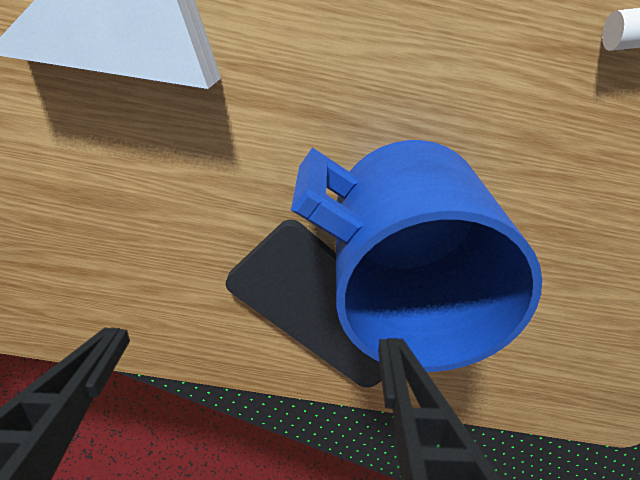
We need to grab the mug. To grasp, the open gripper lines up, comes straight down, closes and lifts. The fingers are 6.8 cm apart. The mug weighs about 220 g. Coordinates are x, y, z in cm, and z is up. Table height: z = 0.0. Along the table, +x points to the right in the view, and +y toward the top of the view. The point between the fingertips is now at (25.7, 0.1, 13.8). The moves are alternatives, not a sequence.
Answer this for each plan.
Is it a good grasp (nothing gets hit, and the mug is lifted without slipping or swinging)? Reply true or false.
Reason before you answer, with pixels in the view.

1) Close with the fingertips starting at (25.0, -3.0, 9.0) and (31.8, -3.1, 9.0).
Open fingertips: (261, 312) and (429, 318)
Their height above the table: 9.0 cm
Way in: clear.
Between the pads: nothing. They close 0.7 cm short of it.
Answer: false

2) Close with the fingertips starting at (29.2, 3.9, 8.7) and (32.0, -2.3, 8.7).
Open fingertips: (376, 147) and (435, 299)
Their height above the table: 8.7 cm
Way in: clear.
Between the pads: nothing. They close 0.4 cm short of it.
Answer: false
